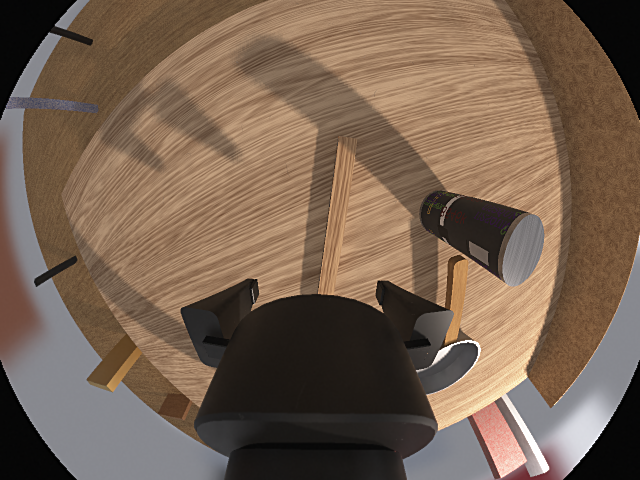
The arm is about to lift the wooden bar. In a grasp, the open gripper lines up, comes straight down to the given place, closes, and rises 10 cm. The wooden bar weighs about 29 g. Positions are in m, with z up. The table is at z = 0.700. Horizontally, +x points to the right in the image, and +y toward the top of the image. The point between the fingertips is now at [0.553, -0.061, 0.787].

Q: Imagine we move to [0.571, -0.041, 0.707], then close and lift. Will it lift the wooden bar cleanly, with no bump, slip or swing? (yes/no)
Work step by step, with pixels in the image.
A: Open fingertips: [292, 231] and [375, 233]
Their height above the table: 0.007 m
Way in: clear.
The fingers overlap it by 0.007 m from their tips.
Width at the pads: 0.019 m
Once gripped, the pads press on it about 5° from head-on.
Weight: about 29 g
Center of mass: [334, 232], 0.000 m horizontally from the middle of where it's gripped
The pads can hold that.
Answer: yes

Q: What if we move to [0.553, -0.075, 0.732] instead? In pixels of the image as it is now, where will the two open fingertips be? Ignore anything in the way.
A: [273, 270] and [361, 272]

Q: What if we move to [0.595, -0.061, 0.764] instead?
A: [314, 273] and [414, 272]

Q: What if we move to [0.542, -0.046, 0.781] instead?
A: [245, 264] and [362, 266]

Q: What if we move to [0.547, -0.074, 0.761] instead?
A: [261, 284] and [361, 286]
